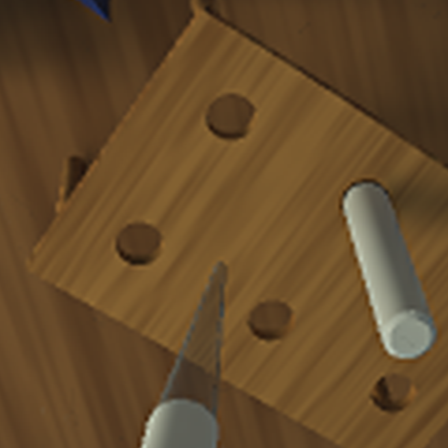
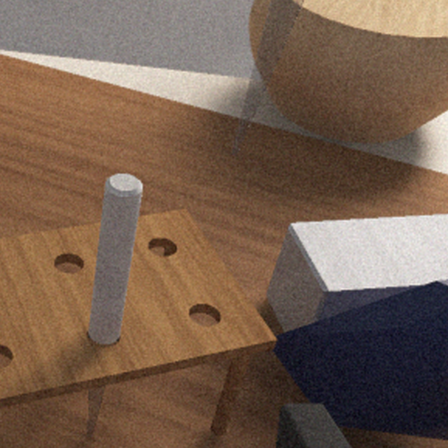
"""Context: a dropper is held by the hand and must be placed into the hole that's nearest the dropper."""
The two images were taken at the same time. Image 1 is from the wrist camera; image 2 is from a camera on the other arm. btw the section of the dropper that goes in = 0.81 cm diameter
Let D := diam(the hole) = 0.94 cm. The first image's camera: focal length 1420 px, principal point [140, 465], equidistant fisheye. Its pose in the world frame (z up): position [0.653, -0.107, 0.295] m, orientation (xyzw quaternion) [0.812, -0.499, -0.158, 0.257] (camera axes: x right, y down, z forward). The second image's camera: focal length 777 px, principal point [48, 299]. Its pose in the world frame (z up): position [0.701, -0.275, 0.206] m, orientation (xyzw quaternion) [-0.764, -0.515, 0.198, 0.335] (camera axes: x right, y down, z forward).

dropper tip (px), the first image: [220, 265]
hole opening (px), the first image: [231, 117]
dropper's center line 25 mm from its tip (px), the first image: [203, 340]
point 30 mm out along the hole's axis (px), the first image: [241, 181]
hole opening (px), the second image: [204, 314]
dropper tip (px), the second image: [233, 153]
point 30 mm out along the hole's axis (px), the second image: [225, 234]
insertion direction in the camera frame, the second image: [-0.04, 0.72, 0.70]
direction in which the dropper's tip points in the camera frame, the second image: [-0.16, 0.77, 0.62]
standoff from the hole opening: 5.09 cm
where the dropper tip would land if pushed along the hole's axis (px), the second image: [198, 299]
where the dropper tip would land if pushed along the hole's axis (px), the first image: [207, 142]

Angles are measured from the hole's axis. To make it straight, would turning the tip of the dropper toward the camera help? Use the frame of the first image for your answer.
Yes

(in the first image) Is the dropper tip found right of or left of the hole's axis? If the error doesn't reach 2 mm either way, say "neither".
left

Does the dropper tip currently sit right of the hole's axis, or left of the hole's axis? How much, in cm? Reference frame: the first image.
0.50 cm left

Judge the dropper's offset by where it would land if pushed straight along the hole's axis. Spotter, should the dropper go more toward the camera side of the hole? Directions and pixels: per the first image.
Yes

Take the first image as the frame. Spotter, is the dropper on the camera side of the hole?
No

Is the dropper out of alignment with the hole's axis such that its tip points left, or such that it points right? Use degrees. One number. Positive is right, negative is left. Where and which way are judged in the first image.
8

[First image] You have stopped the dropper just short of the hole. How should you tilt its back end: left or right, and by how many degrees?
Right, 8°

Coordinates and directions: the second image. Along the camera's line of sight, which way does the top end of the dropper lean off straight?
Away from the camera

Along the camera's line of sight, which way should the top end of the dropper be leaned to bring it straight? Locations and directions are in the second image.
Toward the camera
